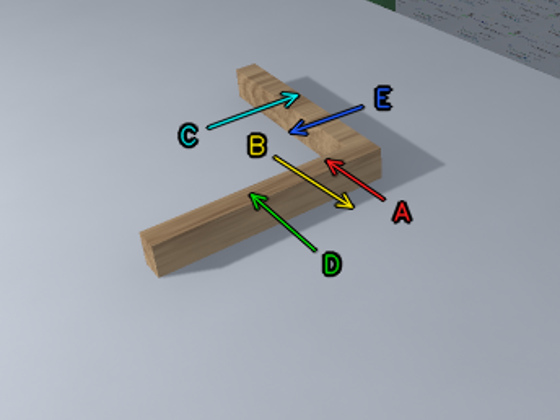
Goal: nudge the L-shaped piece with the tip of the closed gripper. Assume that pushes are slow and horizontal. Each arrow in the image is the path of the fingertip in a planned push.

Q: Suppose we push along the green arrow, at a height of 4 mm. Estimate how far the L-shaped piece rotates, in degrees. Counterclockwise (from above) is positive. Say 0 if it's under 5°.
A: -13
